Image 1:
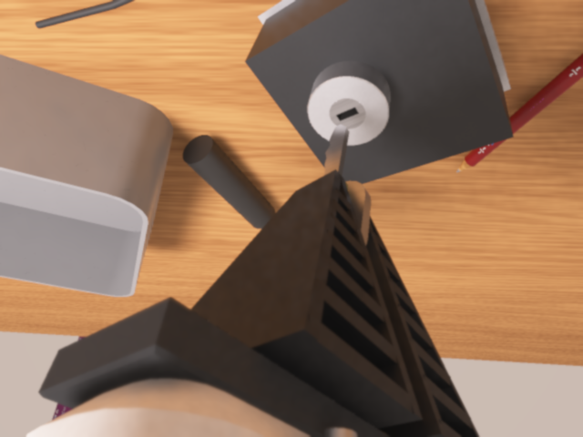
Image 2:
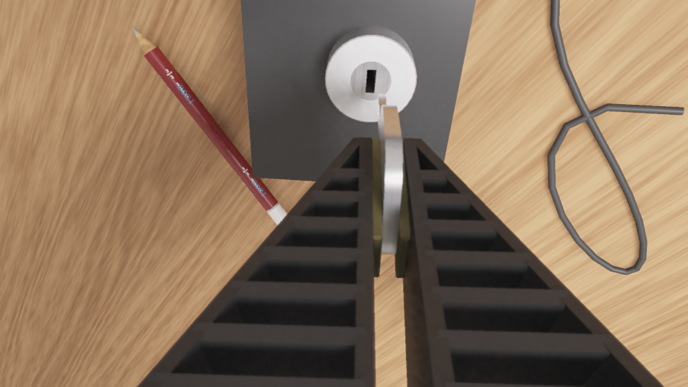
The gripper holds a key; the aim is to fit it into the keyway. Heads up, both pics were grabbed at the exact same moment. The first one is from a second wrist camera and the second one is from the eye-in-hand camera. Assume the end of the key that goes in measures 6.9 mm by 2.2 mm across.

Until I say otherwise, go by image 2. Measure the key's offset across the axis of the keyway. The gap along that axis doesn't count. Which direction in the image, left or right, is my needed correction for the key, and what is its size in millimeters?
Left, 3 mm

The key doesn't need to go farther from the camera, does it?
No, it doesn't.

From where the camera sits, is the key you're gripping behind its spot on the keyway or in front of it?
Behind

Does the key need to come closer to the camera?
Yes.
